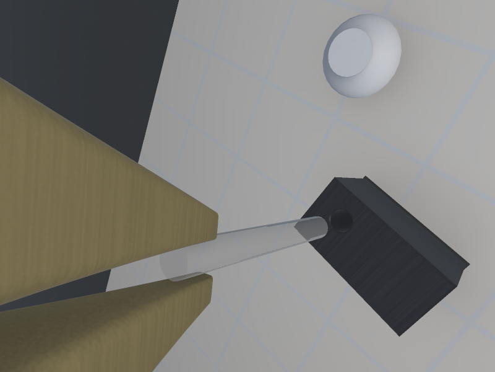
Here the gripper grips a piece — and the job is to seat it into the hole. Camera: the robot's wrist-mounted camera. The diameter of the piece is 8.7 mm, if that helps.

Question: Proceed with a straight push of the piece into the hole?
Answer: Yes. It's lined up and straight, so slide it straight in.
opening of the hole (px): (340, 220)
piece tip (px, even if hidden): (318, 227)
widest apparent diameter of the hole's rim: 23 px
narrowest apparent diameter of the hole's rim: 22 px
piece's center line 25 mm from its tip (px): (288, 234)
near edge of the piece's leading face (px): (327, 224)
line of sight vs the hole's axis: 21°
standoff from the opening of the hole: 25 mm
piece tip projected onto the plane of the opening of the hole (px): (341, 221)
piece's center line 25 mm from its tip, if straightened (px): (288, 234)
